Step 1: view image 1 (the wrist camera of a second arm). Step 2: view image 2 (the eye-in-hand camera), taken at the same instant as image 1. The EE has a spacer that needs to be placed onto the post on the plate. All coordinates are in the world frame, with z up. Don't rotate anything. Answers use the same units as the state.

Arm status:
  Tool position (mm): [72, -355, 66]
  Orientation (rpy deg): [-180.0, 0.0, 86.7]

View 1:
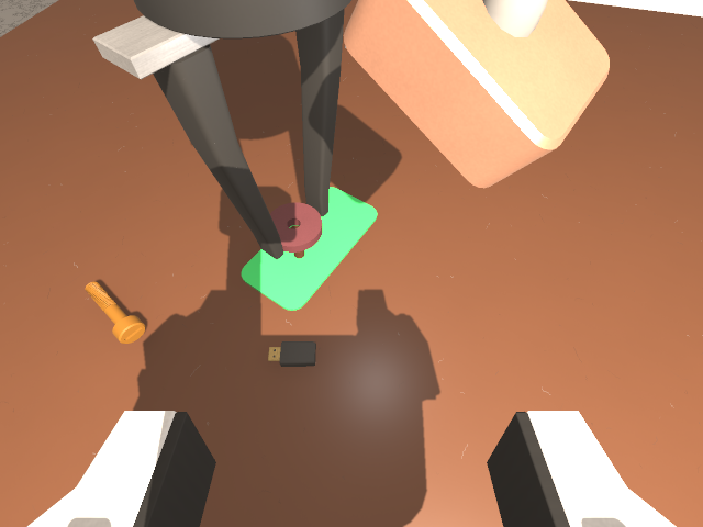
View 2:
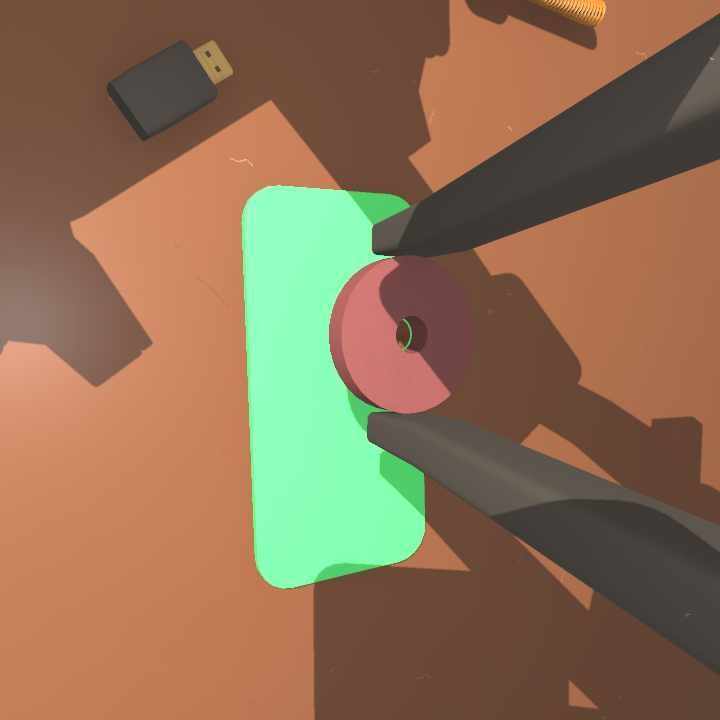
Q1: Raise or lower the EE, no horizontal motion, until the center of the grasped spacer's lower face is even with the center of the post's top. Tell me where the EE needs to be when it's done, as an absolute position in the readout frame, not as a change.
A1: [72, -355, 66]
